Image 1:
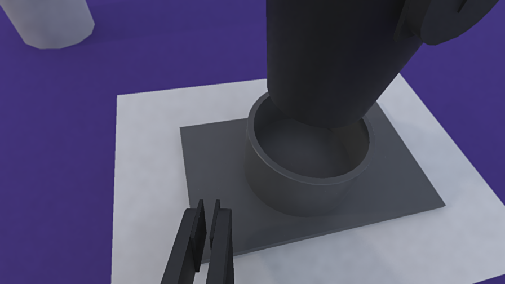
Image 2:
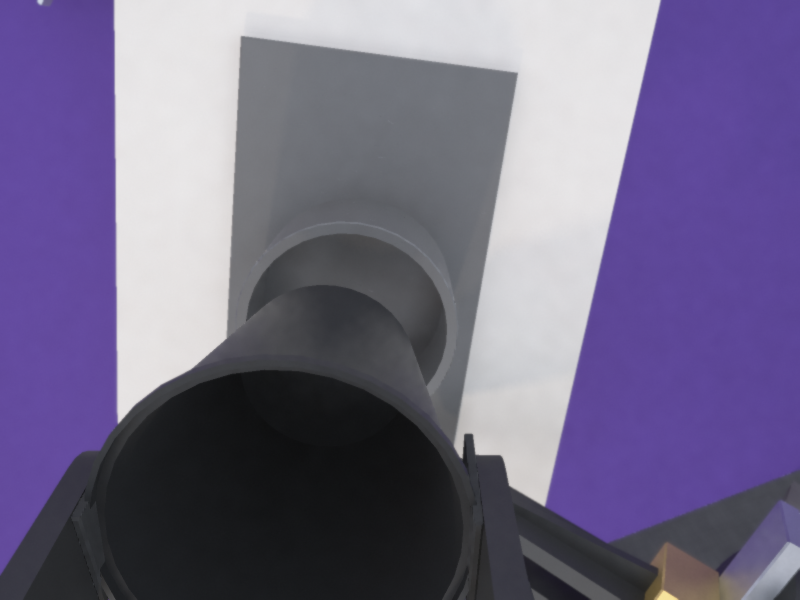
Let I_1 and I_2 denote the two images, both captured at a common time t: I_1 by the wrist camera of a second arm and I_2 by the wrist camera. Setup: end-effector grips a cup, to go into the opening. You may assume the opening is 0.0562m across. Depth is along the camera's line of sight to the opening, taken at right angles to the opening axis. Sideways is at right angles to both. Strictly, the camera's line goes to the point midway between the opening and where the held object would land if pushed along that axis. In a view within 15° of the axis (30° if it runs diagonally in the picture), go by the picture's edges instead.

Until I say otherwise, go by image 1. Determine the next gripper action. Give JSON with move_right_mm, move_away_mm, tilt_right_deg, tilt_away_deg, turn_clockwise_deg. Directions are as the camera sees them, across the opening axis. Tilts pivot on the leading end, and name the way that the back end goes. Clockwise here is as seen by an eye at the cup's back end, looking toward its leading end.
{"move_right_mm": 2.9, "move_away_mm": -1.6, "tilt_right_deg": 0, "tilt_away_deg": 0, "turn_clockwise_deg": 0}
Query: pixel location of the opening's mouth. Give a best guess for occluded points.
(311, 127)
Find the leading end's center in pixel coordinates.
(318, 87)
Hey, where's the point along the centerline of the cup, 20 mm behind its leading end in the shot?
(332, 47)
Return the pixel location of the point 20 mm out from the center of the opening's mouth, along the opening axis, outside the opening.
(322, 97)
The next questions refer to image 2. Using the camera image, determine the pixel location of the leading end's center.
(326, 369)
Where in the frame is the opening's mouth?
(346, 331)
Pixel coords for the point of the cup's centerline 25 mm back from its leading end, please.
(313, 418)
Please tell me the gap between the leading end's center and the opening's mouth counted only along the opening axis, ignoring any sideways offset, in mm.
23.1
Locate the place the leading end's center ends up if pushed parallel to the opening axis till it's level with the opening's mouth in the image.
(335, 335)
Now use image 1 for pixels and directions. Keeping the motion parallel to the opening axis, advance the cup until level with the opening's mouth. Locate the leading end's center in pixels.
(306, 123)
